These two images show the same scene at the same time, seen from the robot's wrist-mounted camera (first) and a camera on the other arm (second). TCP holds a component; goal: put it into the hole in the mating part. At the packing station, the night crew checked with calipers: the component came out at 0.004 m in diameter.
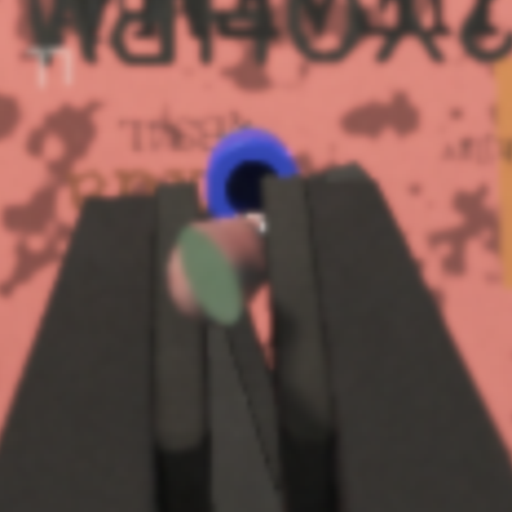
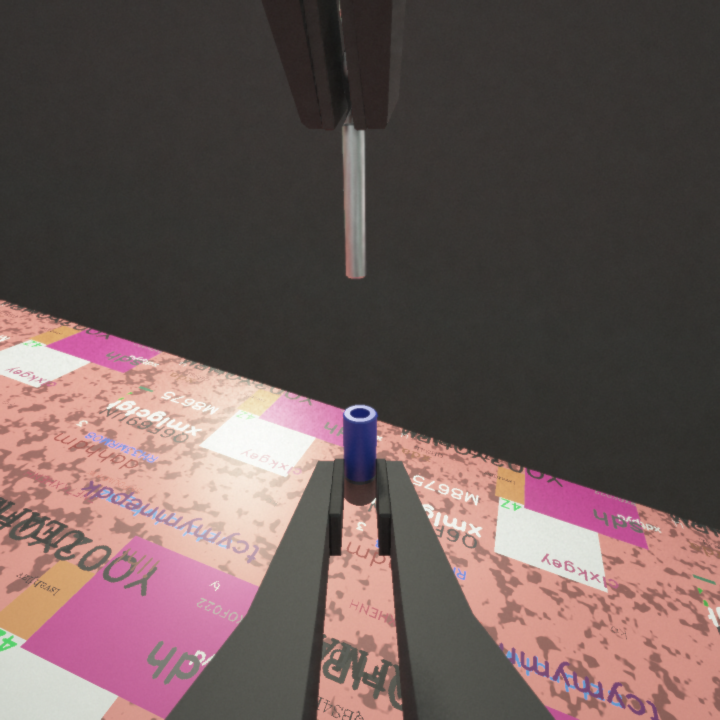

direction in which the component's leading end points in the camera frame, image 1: [0.03, 0.22, 0.98]
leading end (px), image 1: [255, 245]
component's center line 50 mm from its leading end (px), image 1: [220, 267]
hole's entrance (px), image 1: [253, 189]
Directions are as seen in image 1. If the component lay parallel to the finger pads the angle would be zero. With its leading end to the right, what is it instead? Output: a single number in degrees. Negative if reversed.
2
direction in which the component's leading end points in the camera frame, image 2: [0.02, 0.94, 0.35]
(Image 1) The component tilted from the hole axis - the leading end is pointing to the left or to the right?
right
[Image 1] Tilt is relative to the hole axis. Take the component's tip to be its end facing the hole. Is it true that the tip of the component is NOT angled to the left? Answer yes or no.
yes
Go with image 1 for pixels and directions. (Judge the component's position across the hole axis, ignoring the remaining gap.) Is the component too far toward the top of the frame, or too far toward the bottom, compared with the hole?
Too far toward the bottom
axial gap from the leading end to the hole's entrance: 31.5 mm
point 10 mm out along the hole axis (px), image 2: [359, 373]
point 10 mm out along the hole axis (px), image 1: [255, 199]
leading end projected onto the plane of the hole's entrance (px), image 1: [249, 205]
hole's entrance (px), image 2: [359, 413]
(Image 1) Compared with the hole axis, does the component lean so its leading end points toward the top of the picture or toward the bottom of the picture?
down
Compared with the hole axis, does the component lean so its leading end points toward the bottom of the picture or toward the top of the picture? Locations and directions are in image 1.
down
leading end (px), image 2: [356, 276]
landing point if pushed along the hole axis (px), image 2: [356, 415]
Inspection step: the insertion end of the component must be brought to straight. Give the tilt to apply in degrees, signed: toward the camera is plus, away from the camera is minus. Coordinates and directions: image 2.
-5°
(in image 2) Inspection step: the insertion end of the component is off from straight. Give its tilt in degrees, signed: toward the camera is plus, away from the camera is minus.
5°
